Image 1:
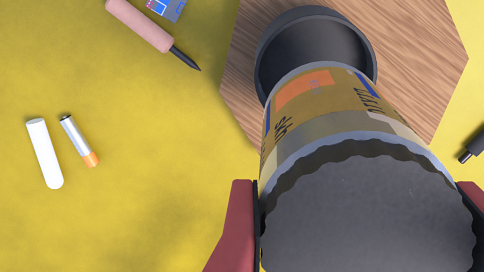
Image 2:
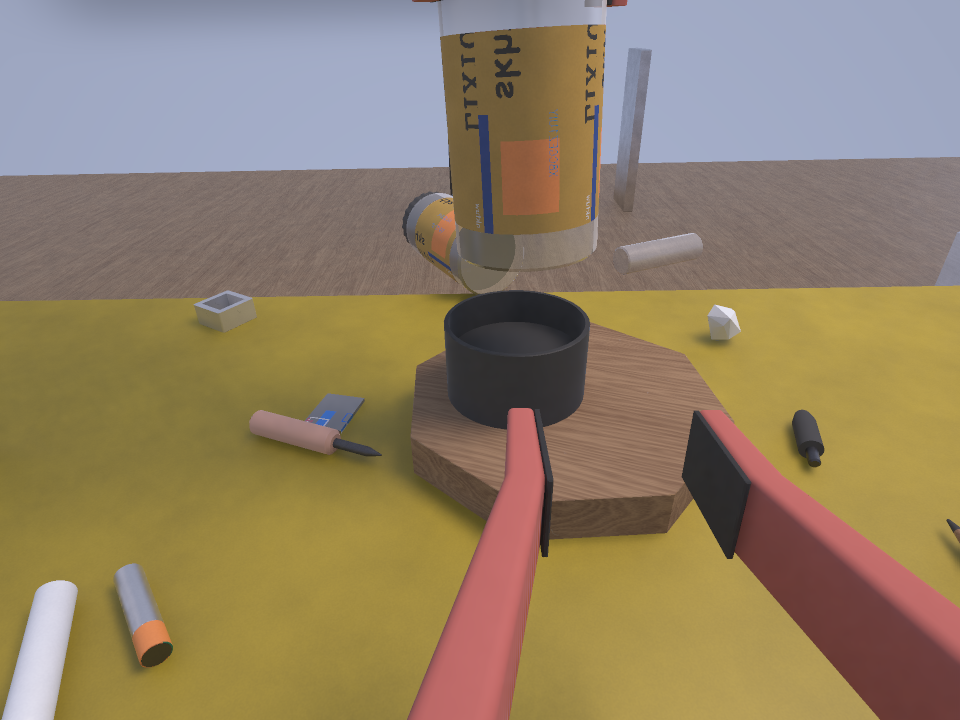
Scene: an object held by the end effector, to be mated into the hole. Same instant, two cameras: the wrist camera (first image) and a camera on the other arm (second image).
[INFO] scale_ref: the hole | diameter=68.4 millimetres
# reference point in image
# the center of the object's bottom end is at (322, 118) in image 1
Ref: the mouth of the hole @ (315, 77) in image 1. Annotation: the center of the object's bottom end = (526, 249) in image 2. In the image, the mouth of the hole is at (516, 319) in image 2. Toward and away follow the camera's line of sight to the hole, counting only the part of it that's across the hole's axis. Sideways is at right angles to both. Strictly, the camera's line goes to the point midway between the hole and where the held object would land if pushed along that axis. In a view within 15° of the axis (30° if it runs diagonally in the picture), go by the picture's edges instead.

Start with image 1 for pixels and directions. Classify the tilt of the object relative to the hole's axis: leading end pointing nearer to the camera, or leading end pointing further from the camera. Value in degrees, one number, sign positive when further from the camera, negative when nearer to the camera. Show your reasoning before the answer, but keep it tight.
If it were straight, the object would be seen about 22° from end-on
It's seen about 19° from end-on
Its rear end leans 22 - 19 = 3° nearer to the camera, so its leading end points further from the camera
=> +3
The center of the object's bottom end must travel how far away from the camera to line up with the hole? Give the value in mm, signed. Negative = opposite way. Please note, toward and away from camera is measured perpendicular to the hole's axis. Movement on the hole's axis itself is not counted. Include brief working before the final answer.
Image 1: leading end at (322, 118), hole at (315, 77)
Image 2: leading end at (526, 249), hole at (516, 319)
Let g be the gap along the axis, d the offset away from image 1's camera, and s the offset to the right in image 1
s ≈ -4.4 mm
In image 1 it looks 21.6 mm out along the axis: 0.3 g + 0.96 d + 0.03 s = 21.6
In image 2 it looks 31.2 mm out along the axis: 0.89 g - 0.33 d + 0.31 s = 31.2
Solving: g = 40.3 mm, d = 10.0 mm
=> -10.0
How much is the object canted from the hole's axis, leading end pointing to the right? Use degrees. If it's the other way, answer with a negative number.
0
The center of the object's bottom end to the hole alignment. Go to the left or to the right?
right
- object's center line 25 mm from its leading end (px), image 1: (327, 135)
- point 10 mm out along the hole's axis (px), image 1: (317, 81)
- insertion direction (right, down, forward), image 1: [0.04, -0.39, 0.92]
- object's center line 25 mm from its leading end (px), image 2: (525, 193)
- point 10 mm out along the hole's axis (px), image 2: (516, 301)
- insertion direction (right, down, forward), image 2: [0.02, 0.86, 0.50]
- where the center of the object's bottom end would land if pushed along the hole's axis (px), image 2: (524, 329)
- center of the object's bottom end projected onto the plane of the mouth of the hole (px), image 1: (314, 95)
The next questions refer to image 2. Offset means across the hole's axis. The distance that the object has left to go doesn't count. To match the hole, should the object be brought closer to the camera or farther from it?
Farther
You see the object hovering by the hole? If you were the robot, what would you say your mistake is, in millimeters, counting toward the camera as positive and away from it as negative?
+10.5 mm
